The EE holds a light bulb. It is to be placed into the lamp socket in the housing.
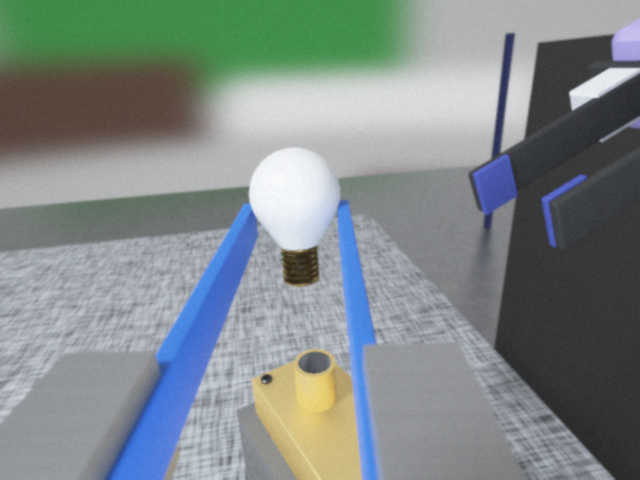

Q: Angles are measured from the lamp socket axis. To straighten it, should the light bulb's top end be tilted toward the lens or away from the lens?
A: Toward the lens, 7 degrees.
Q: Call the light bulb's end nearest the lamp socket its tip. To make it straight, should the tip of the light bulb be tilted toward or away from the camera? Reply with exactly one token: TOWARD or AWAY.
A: AWAY
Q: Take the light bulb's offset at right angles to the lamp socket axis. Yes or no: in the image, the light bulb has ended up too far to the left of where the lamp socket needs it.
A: Yes
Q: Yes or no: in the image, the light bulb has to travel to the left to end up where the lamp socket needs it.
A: No
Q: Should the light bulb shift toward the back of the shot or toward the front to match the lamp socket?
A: Toward the back
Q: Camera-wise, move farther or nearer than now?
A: Farther
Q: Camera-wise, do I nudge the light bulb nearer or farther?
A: farther
